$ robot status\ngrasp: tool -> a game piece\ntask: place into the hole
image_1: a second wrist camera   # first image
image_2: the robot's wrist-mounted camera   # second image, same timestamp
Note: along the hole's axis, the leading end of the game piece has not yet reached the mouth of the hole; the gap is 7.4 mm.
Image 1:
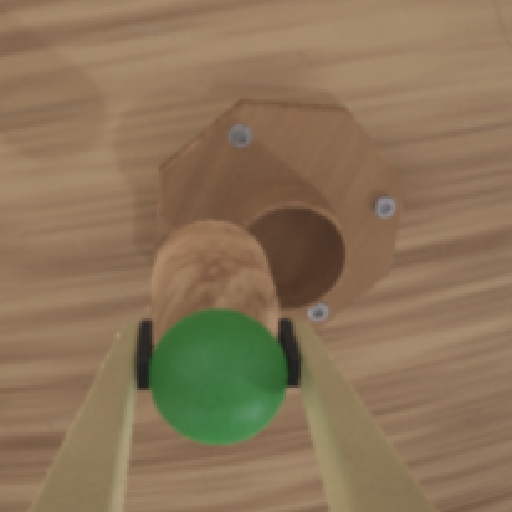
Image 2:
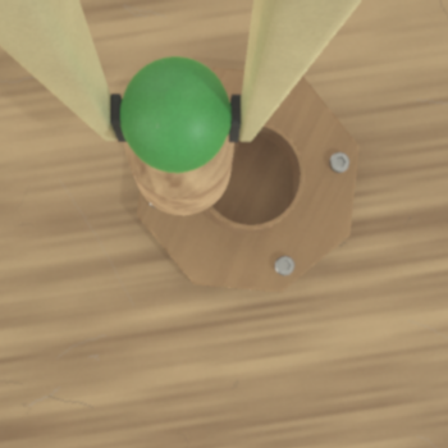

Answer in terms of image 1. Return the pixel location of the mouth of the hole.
(289, 260)

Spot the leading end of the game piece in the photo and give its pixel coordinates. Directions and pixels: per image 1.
(210, 273)

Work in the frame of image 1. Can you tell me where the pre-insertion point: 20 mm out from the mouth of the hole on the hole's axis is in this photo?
(303, 300)

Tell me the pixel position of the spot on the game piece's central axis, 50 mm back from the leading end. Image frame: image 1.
(219, 388)

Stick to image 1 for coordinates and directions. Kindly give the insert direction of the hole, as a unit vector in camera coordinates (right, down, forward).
[-0.06, -0.30, 0.95]

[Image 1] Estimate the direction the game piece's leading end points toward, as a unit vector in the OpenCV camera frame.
[-0.03, -0.22, 0.98]

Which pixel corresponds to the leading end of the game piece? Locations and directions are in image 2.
(182, 167)

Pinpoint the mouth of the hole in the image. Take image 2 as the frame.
(251, 175)

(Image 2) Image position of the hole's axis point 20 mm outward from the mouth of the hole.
(257, 163)

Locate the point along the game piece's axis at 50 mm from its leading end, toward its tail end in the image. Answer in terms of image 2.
(175, 110)

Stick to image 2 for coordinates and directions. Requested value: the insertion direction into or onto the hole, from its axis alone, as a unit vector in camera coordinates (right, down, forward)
[-0.01, -0.08, 1.00]

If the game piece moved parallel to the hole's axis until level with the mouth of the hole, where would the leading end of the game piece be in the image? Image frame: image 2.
(182, 171)

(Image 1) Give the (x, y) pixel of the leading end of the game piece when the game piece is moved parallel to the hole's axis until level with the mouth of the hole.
(209, 259)

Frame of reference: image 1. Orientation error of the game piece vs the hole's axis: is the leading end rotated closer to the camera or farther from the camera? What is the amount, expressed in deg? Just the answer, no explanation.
Farther, 4.9°

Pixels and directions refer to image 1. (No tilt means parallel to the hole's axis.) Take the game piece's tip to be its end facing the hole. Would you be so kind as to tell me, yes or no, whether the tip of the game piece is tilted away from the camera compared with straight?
Yes

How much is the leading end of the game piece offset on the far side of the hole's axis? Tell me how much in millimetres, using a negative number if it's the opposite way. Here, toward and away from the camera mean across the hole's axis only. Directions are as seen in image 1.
-5.6

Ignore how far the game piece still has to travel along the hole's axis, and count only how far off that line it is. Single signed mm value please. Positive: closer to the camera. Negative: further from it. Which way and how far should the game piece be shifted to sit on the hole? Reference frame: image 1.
-5.6

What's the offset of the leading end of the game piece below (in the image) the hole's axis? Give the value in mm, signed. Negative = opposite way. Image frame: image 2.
-1.0
